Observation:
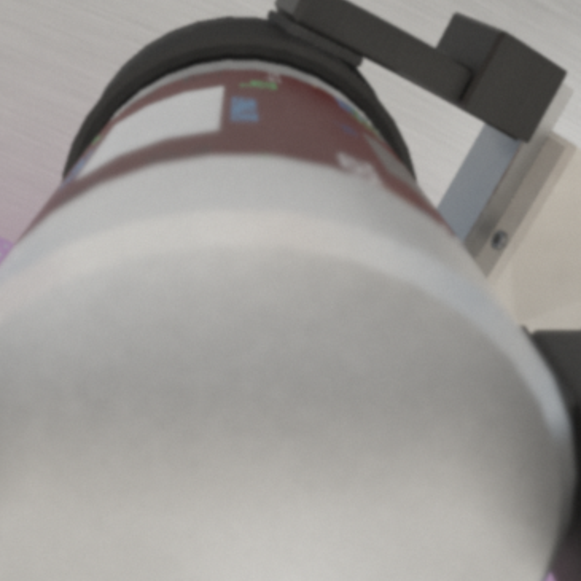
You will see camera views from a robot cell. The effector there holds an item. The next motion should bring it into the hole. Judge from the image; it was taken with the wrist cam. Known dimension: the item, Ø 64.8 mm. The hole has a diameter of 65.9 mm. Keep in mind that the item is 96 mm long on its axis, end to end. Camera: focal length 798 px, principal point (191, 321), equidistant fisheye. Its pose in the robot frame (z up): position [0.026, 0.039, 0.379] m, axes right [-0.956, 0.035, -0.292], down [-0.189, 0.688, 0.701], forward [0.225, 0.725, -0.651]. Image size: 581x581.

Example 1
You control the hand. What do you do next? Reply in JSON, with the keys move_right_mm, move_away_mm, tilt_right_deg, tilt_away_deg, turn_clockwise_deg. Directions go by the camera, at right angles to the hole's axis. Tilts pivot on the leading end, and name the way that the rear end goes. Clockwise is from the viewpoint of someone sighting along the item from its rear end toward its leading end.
{"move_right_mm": -0.1, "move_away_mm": -0.1, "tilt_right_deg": 0, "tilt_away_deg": 0, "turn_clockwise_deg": 0}
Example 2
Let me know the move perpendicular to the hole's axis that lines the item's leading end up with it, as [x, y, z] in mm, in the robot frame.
[0.1, -0.1, 0.0]
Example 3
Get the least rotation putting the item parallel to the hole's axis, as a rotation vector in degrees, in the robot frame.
[0, 0, 0]
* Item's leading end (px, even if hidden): (239, 223)
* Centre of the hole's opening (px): (239, 218)
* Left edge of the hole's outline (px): (77, 219)
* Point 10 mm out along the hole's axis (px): (239, 234)
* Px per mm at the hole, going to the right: 5.0
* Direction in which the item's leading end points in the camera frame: [0.06, -0.43, 0.90]
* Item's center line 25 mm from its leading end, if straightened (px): (239, 270)
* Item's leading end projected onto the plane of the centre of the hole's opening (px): (239, 218)
